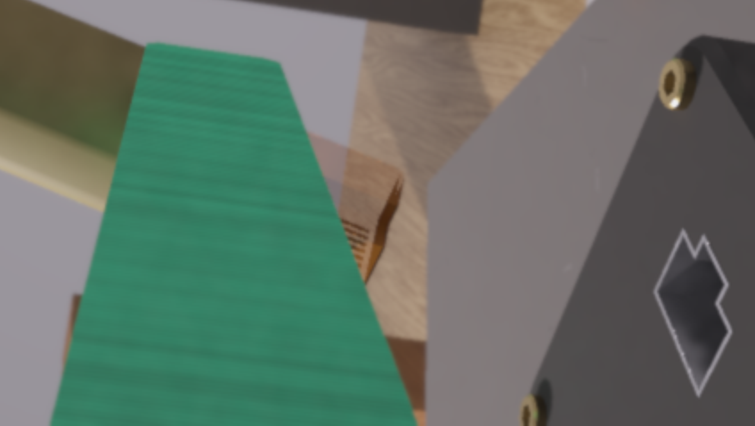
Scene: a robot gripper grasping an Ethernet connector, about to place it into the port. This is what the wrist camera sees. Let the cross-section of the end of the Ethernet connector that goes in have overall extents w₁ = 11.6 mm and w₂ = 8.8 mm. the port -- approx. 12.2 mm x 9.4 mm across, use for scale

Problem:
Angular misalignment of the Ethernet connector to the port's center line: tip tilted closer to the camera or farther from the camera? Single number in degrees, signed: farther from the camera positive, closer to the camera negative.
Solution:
-7

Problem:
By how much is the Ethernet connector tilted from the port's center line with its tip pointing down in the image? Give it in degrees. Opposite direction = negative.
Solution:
14

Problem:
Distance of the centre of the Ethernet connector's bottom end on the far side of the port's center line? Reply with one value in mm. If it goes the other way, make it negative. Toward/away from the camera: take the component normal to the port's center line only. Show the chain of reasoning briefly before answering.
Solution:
Tip at (381, 232), port at (691, 310)
Gap along the axis ≈ 28.3 mm
Pushed straight in, it lands at (674, 274)
Its miss has a component of 18.4 px farther from the camera
Scale that way ≈ 5.17 px/mm
Offset = 18.4 / 5.17 = 3.6 mm
Answer: 3.6

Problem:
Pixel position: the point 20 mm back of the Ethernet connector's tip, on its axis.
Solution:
(180, 150)

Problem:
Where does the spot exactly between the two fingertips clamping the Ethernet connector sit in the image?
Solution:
(192, 133)

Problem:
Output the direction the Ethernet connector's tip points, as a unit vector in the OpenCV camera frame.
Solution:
[0.93, 0.37, -0.08]
